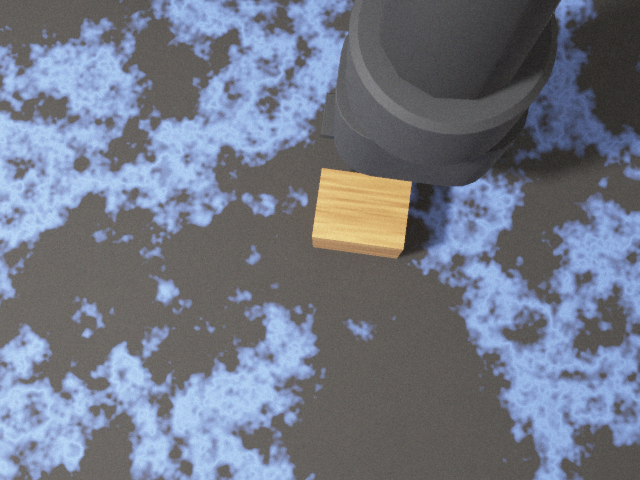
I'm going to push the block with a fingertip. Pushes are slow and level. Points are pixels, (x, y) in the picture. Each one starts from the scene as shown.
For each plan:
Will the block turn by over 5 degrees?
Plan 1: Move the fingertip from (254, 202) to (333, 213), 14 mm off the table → No
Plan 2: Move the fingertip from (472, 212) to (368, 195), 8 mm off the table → Yes
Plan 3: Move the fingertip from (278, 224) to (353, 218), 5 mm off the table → No
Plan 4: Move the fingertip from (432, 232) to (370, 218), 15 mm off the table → No
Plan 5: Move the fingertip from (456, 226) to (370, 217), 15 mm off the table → No
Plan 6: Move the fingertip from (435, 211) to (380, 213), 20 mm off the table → No
